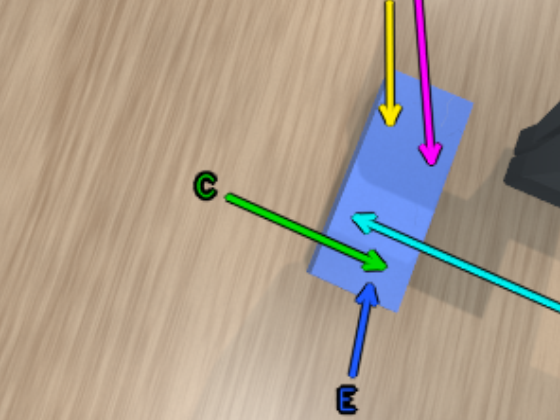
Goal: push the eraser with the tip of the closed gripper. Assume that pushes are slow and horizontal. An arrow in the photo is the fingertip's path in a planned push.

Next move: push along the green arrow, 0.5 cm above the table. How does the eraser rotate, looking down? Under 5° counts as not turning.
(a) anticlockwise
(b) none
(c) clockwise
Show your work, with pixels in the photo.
The push goes from (228, 197) to (382, 266).
In the photo, it goes mostly right.
The center of mass is at (389, 187).
The push's line passes below the center of mass.
Pushing right, below the center of mass, turns it counterclockwise.
Answer: a
